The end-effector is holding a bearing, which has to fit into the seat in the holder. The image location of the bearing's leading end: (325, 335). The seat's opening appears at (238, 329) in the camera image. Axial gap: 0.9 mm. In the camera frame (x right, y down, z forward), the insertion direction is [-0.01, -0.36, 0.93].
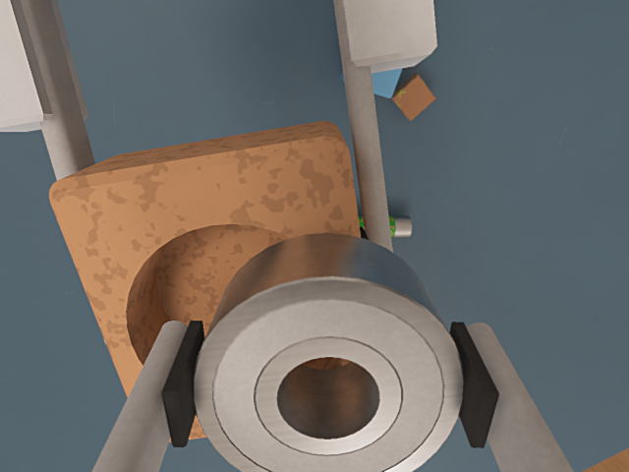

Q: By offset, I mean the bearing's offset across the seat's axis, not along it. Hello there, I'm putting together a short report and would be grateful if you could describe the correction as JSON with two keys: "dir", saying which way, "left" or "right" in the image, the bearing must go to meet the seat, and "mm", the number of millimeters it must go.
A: {"dir": "left", "mm": 15.5}
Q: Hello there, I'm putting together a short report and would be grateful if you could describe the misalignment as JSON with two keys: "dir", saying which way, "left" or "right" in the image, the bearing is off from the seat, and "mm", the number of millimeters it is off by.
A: {"dir": "right", "mm": 15.5}
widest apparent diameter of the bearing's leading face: 219 px
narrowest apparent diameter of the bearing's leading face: 186 px
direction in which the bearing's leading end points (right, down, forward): [-0.01, -0.36, 0.93]
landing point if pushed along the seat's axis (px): (325, 332)
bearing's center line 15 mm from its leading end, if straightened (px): (328, 394)
